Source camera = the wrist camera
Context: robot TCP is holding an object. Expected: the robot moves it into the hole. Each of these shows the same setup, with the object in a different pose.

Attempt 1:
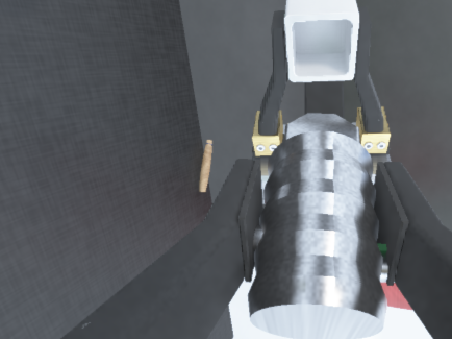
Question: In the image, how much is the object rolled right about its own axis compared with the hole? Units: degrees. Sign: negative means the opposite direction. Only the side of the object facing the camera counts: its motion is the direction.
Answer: +3
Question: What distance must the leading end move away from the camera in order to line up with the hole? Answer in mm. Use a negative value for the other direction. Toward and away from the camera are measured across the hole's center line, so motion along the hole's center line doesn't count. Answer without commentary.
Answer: -2.4
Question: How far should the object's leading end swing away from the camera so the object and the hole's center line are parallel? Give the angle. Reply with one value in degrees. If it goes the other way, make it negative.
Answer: +4
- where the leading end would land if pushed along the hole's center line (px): (318, 55)

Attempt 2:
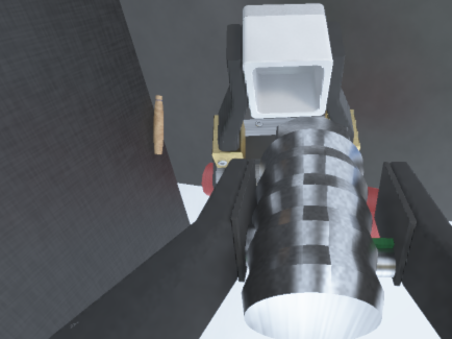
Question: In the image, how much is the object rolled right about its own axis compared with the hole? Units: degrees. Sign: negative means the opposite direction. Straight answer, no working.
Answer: 0
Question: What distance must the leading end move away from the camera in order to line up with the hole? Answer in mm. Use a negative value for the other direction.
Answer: +0.5
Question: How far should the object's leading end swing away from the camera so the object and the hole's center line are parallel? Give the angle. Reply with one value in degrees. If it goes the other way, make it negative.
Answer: -16
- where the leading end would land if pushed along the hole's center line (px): (306, 89)

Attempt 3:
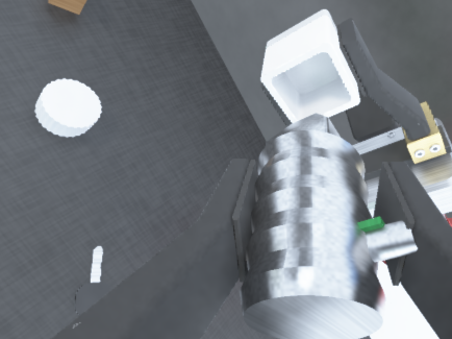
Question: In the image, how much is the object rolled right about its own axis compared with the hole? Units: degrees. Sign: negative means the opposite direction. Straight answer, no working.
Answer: 0
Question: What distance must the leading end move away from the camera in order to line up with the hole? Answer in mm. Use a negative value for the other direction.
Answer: +1.2
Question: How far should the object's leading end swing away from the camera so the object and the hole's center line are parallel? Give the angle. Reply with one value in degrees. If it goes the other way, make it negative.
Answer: 0
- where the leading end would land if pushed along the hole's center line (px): (310, 88)
